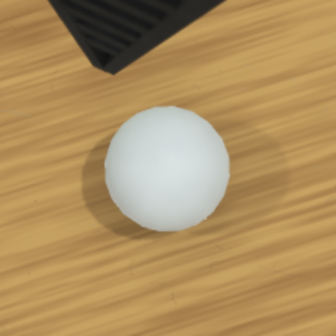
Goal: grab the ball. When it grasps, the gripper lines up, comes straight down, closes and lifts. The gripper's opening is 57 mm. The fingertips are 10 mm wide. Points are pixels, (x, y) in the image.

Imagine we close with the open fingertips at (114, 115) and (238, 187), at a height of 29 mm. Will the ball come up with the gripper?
Yes.
